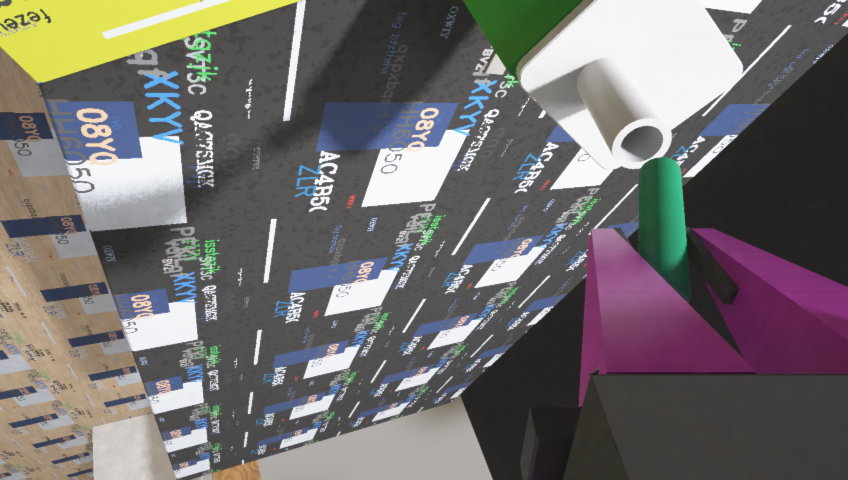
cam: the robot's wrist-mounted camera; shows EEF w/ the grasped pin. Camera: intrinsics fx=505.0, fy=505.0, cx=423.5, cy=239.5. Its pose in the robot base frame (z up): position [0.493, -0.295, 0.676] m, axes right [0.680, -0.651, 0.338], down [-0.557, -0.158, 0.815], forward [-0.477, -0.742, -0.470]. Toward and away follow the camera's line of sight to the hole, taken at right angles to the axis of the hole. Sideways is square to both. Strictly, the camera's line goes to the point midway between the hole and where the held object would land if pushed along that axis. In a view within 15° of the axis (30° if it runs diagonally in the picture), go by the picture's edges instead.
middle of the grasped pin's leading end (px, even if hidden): [659, 170]
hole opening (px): [641, 144]
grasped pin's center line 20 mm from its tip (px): [661, 214]
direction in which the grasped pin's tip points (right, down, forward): [0.29, -0.69, 0.67]
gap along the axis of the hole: 16 mm
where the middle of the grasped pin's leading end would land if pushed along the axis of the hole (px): [641, 143]
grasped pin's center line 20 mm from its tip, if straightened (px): [686, 211]
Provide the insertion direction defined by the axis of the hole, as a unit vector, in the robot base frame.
[0.00, -0.46, -0.89]
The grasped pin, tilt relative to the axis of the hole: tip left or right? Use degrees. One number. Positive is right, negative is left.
16
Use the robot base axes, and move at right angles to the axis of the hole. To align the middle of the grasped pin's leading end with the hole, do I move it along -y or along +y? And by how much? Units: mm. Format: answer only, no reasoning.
0 mm
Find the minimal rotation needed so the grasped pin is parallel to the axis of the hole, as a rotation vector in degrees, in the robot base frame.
[9, 14, -7]
